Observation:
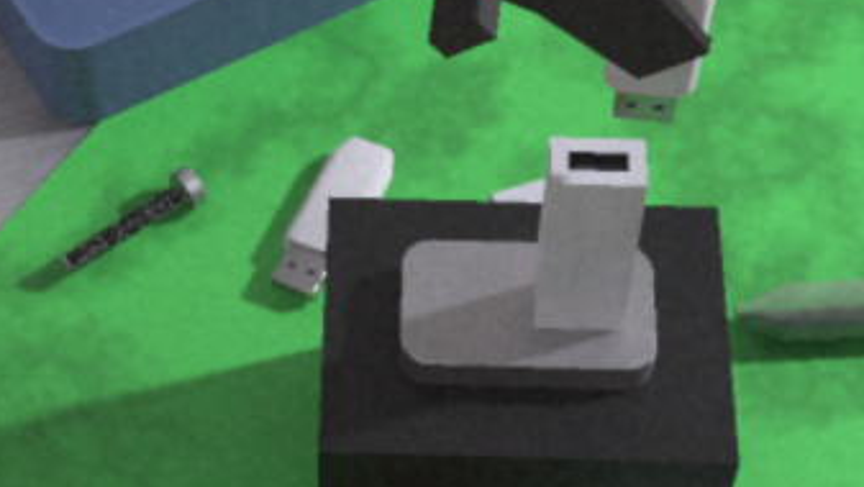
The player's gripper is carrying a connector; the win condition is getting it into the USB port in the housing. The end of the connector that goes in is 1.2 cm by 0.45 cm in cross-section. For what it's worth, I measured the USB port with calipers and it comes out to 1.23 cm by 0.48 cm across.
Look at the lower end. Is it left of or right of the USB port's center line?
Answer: right
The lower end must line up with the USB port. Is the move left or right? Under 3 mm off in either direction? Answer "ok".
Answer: left
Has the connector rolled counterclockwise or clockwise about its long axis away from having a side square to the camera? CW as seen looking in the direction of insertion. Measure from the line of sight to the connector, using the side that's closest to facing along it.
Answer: counterclockwise
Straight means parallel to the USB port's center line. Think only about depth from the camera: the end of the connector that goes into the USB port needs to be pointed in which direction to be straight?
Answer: Toward the camera
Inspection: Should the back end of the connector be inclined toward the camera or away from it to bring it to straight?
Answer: The back end should be inclined 6° away from the camera.
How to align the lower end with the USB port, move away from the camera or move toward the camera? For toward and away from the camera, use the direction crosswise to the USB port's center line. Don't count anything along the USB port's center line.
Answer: toward
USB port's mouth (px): (598, 161)
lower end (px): (642, 111)
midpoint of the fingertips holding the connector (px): (677, 33)
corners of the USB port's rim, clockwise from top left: (567, 151), (629, 152), (630, 171), (568, 170)
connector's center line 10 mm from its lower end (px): (647, 84)
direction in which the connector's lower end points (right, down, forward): [0.02, 0.53, 0.85]
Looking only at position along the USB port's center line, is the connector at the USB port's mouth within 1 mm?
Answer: no
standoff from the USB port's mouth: 13.1 mm
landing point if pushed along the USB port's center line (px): (635, 151)
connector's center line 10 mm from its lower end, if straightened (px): (647, 79)
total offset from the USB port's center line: 8.0 mm
